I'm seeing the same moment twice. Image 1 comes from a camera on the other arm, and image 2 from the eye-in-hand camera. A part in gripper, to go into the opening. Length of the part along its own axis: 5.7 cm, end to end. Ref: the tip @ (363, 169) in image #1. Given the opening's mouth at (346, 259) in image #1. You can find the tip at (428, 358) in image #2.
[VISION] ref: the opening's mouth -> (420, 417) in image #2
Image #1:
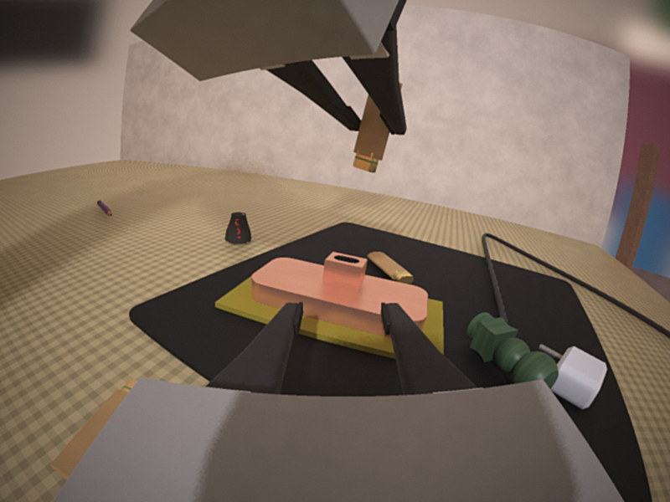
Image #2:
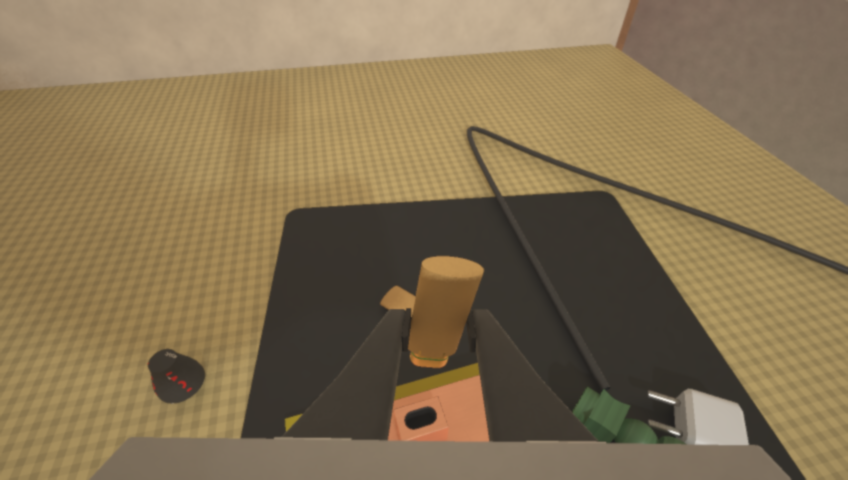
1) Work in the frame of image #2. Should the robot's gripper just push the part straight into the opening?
No. Swing the part's tail end 7.2° left, pivoting on its tip. Roll it 18.6° counterclockwise, as seen from its tail end. Shift the part 3.2 mm left and 0.8 mm towards the camera. Then slide it straight in.
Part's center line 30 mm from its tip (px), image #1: (376, 122)
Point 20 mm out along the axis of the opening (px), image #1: (350, 230)
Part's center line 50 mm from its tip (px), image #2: (449, 281)
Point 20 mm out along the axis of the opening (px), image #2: (420, 401)
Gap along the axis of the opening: 60.4 mm
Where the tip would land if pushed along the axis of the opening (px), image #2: (426, 416)
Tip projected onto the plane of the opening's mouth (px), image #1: (351, 260)
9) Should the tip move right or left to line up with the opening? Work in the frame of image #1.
Left
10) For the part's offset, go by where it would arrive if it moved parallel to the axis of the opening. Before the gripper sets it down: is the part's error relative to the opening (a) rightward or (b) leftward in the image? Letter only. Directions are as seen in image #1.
a
